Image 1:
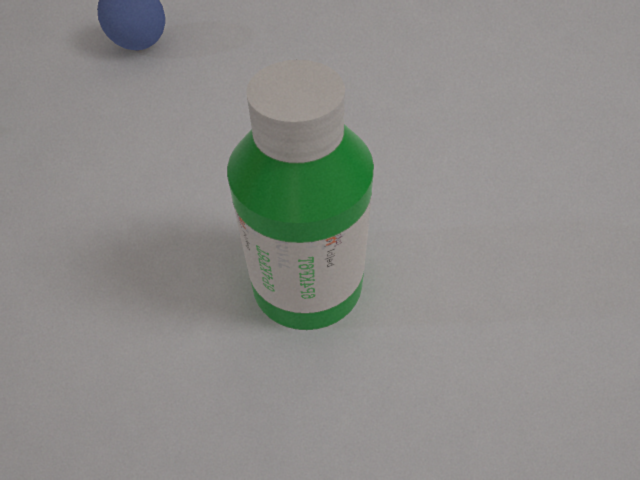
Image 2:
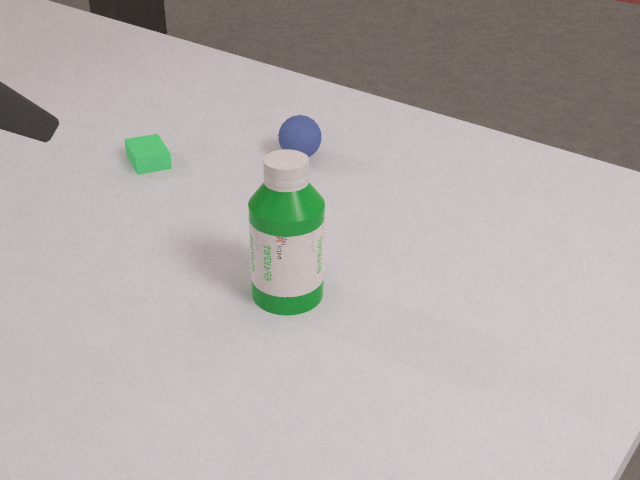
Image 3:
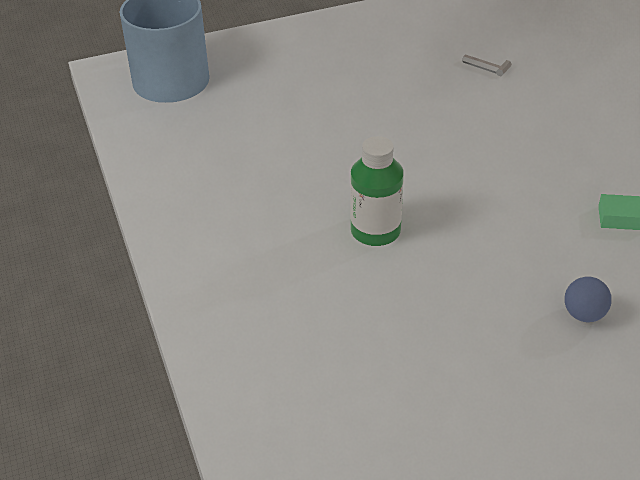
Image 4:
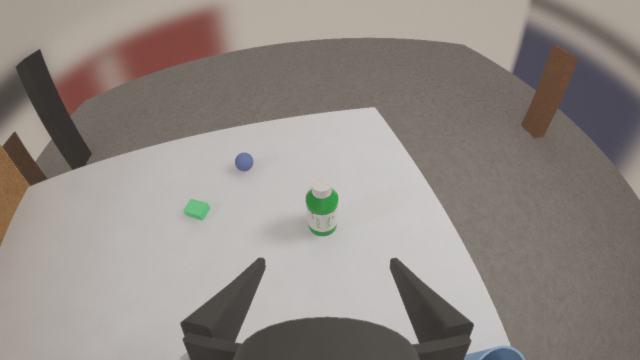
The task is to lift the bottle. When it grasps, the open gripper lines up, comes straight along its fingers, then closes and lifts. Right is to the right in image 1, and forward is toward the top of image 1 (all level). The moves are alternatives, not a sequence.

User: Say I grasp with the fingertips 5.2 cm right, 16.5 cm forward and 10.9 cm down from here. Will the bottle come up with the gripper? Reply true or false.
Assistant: true

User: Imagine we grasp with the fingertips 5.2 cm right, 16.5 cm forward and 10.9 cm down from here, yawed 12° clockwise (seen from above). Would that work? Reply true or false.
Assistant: true

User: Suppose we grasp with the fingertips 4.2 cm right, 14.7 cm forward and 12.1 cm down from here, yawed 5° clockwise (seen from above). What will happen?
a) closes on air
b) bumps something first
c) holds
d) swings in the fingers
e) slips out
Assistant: c

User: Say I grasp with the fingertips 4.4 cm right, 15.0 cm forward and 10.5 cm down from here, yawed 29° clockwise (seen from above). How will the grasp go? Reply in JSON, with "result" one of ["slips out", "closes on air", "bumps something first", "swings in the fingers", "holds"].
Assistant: {"result": "holds"}

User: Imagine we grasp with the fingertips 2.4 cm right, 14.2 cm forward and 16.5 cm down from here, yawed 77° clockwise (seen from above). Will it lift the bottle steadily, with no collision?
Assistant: No.

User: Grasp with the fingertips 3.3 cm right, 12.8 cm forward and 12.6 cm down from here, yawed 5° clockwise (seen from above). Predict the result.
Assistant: It slips out as the fingers close.
